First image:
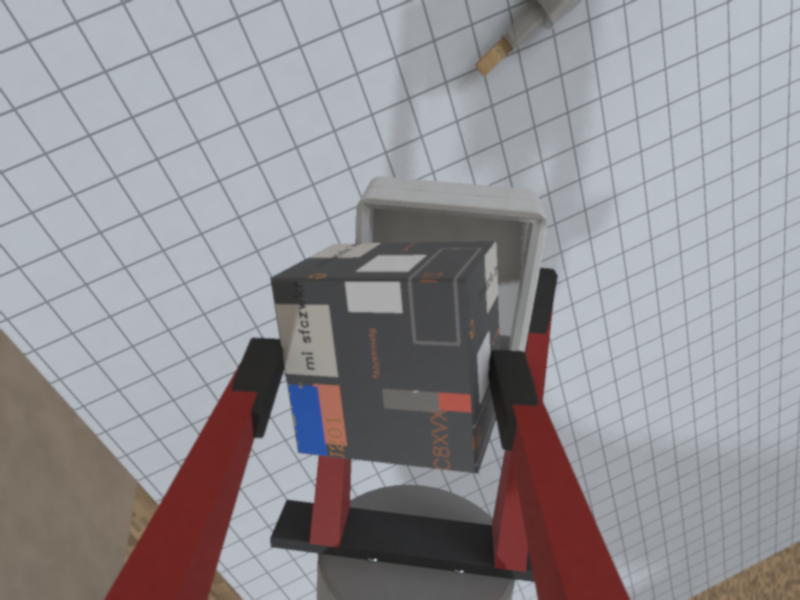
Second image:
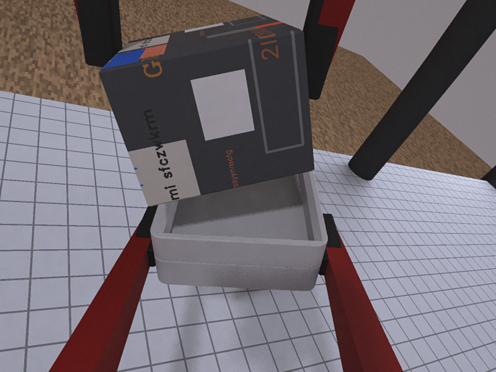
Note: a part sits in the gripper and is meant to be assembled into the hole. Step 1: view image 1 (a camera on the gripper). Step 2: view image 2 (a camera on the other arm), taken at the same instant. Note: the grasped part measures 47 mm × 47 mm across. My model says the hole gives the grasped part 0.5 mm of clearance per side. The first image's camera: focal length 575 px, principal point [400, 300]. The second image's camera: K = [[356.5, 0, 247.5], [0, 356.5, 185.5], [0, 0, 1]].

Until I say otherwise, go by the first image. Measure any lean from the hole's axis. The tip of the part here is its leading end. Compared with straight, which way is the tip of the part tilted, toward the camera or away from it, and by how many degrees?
Away from the camera, 6.7°
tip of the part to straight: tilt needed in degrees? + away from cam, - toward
-6.7°
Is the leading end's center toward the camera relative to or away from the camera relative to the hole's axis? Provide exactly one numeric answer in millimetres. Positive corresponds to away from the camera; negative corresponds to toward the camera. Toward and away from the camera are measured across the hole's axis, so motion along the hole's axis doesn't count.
3.4
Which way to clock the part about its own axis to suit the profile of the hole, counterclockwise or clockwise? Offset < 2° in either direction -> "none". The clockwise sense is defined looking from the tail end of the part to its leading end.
clockwise
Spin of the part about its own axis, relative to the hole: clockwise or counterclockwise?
counterclockwise
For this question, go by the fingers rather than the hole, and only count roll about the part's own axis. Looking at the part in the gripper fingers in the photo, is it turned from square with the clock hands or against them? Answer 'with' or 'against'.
against
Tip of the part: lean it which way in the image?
Left
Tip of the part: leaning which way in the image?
Right
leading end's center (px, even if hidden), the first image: [418, 321]
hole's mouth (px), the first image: [443, 291]
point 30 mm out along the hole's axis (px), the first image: [438, 341]
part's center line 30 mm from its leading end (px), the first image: [383, 363]
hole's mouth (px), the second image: [242, 185]
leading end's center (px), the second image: [224, 154]
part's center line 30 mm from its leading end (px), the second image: [204, 63]
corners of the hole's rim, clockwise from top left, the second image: [186, 146], [300, 153], [315, 236], [162, 228]
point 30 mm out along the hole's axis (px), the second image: [246, 110]
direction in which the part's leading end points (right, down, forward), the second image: [0.16, 0.85, 0.51]
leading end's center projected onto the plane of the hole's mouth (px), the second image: [224, 189]
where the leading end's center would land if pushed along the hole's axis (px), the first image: [422, 298]
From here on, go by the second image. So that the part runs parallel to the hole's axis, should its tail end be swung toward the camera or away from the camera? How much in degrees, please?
toward, 7.5°
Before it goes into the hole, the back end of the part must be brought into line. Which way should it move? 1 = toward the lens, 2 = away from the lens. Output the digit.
1
